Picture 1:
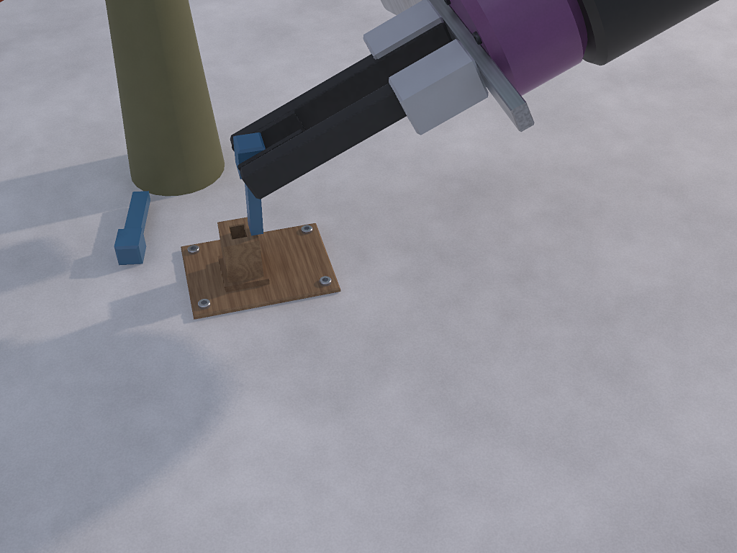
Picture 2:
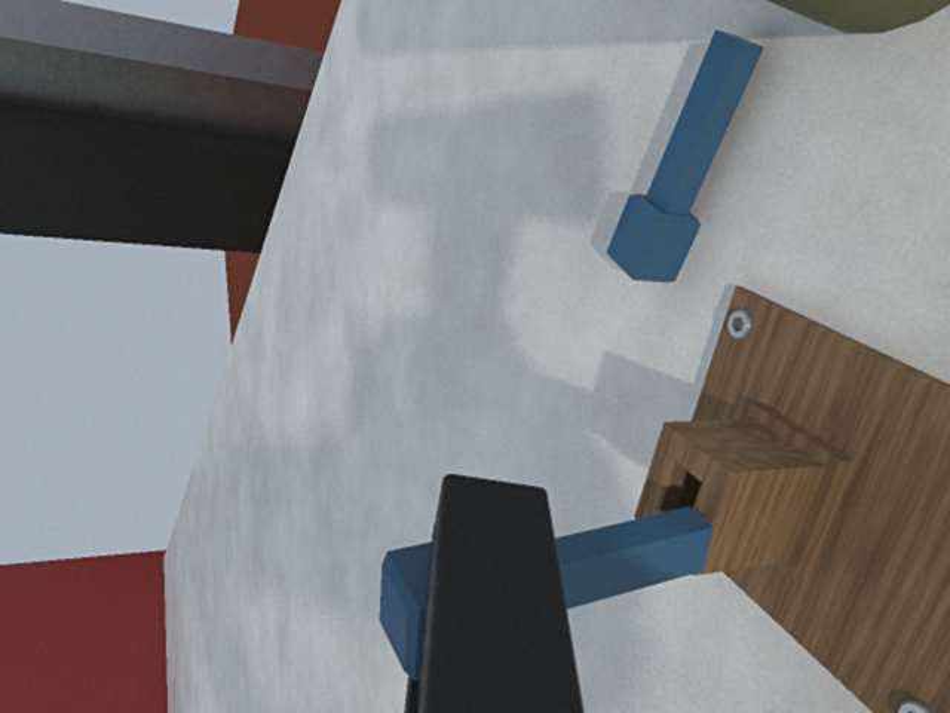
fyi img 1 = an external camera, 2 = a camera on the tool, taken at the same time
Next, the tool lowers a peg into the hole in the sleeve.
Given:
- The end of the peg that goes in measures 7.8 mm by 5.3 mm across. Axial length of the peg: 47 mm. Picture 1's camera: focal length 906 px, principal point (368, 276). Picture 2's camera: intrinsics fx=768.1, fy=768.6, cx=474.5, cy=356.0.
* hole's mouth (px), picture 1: (238, 231)
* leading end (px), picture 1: (255, 228)
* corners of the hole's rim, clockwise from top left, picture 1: (229, 226), (243, 224), (247, 236), (232, 238)
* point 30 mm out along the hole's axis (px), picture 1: (229, 173)
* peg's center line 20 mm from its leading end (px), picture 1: (253, 193)
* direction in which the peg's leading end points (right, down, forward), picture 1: [-0.04, 0.68, 0.73]
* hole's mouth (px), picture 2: (677, 496)
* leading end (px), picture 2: (696, 538)
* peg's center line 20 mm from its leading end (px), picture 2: (581, 568)
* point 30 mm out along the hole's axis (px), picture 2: (508, 511)
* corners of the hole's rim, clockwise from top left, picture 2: (673, 461), (699, 483), (682, 532), (657, 509)
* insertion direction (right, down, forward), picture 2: [0.89, 0.02, 0.45]
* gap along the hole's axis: 2 mm
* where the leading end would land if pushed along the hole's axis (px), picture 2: (704, 537)
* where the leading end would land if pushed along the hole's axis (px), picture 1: (256, 231)

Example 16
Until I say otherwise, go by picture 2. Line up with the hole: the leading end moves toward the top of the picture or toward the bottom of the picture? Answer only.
up

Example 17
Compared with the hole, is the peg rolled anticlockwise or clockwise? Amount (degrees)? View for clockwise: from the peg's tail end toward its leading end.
1 degree anticlockwise

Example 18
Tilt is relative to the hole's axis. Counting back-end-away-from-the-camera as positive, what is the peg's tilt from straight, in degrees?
3 degrees

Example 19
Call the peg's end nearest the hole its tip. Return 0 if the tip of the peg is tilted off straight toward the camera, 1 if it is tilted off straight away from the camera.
0

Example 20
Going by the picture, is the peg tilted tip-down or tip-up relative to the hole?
tip-up

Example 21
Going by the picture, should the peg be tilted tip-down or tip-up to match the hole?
tip-down

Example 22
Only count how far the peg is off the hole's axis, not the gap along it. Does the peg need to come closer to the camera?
No.

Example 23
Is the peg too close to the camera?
Yes.

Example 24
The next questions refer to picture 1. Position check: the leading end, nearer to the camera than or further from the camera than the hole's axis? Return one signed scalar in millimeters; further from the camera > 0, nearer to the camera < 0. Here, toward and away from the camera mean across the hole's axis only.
-2

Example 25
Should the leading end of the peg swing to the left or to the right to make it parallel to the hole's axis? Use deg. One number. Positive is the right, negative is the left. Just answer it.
+2

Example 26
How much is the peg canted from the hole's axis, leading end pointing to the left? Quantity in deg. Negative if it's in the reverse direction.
+2
